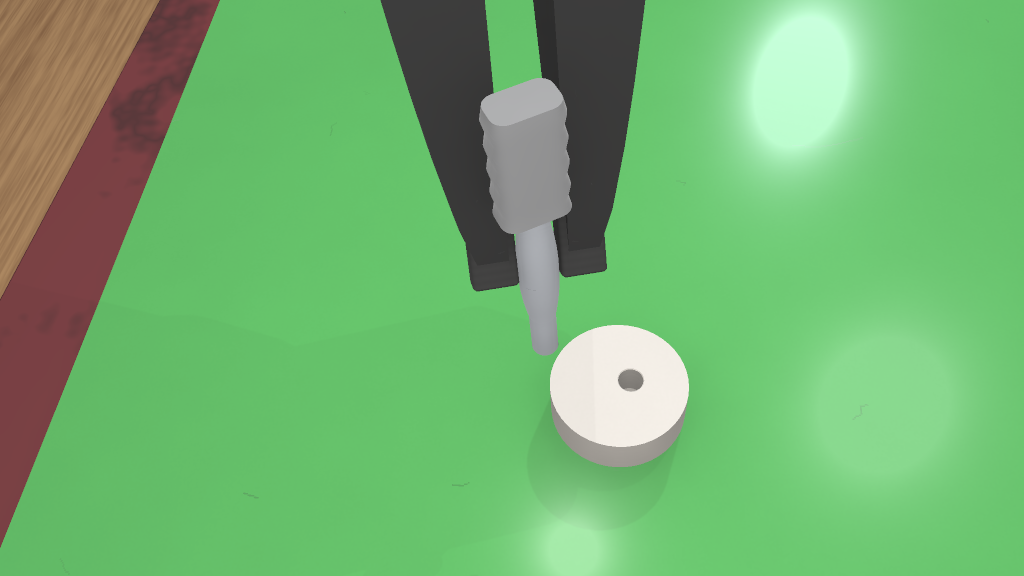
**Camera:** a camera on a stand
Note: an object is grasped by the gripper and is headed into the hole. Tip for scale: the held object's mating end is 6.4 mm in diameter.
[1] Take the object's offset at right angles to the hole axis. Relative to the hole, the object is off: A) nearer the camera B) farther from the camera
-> A
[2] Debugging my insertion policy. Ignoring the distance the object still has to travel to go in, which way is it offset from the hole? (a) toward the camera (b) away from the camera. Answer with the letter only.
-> a
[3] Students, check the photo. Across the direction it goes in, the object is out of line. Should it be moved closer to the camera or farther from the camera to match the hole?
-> Farther
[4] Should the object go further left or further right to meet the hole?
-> right
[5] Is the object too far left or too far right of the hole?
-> left
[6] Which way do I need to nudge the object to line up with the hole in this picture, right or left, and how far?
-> Right, 21.6 mm
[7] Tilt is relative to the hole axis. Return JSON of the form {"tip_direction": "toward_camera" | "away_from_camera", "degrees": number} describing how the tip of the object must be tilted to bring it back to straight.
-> {"tip_direction": "away_from_camera", "degrees": 3}
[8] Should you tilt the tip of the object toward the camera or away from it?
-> away
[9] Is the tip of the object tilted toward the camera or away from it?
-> toward
